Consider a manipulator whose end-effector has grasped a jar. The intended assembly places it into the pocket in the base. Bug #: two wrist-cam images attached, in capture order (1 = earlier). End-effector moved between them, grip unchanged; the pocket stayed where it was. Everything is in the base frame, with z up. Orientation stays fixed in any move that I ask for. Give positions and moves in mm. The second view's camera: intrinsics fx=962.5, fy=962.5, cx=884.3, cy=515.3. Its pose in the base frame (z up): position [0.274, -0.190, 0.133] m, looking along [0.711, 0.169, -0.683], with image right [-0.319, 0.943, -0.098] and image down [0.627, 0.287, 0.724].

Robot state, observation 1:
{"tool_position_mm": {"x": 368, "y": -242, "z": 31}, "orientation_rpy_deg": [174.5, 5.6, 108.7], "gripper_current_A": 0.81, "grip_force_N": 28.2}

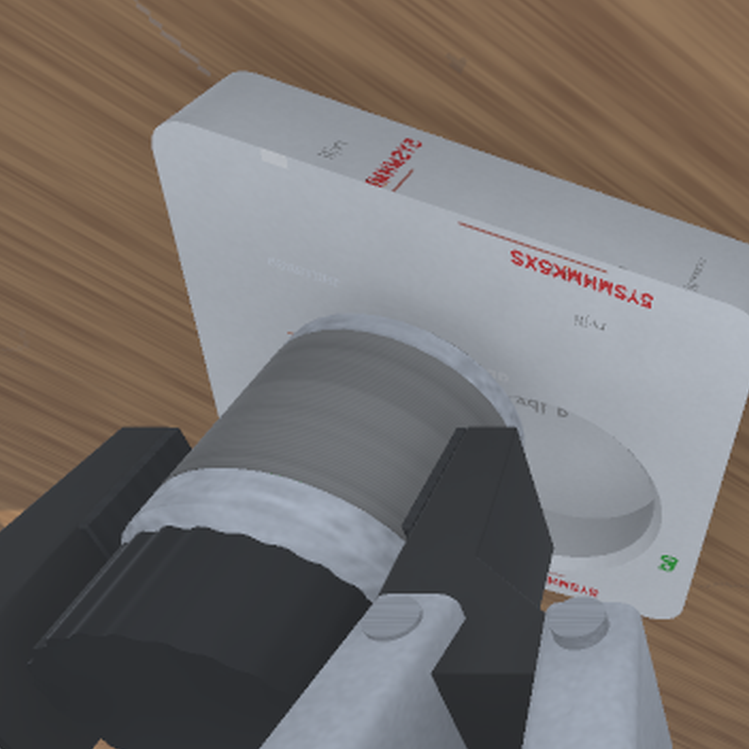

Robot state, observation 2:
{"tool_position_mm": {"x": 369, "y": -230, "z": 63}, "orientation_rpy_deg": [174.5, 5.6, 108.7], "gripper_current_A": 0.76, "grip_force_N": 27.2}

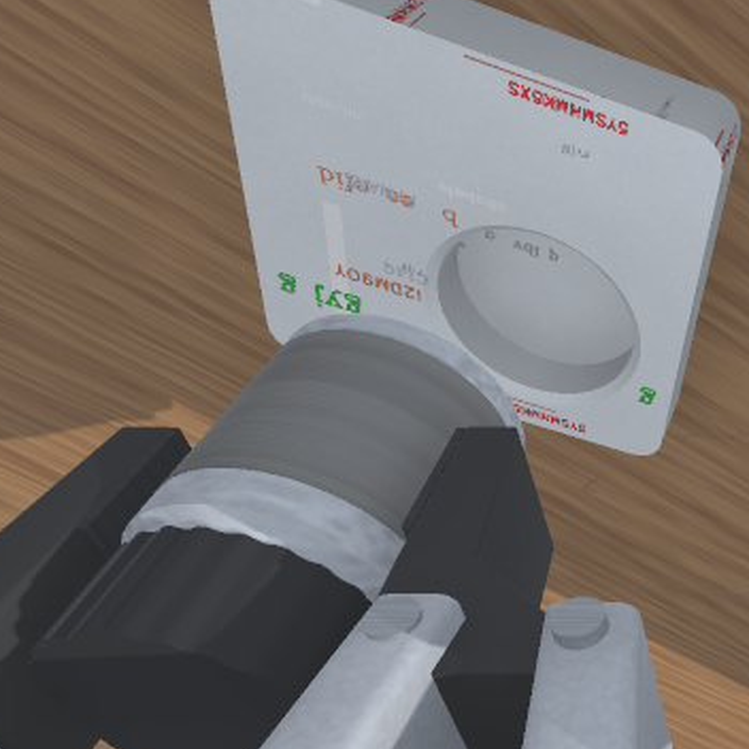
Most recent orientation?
[174.5, 5.6, 108.7]

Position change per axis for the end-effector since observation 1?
{"x": 1, "y": 12, "z": 32}
